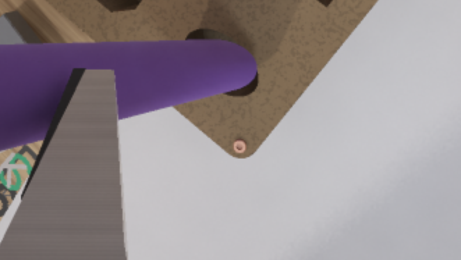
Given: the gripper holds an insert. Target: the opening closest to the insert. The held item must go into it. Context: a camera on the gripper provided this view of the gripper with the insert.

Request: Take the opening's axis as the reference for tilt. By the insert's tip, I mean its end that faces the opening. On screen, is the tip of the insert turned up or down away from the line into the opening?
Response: down
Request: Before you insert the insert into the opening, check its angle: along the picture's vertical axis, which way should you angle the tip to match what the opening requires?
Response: Up
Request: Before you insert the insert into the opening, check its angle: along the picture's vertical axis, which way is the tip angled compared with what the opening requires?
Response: Down
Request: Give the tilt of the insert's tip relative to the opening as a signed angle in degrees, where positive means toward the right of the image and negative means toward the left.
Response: +13.0°
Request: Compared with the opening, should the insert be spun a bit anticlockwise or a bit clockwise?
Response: clockwise
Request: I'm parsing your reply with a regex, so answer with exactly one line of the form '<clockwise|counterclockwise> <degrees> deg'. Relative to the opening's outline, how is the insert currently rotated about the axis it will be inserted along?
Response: counterclockwise 36.0 deg
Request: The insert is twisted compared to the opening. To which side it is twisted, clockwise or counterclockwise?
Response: Counterclockwise
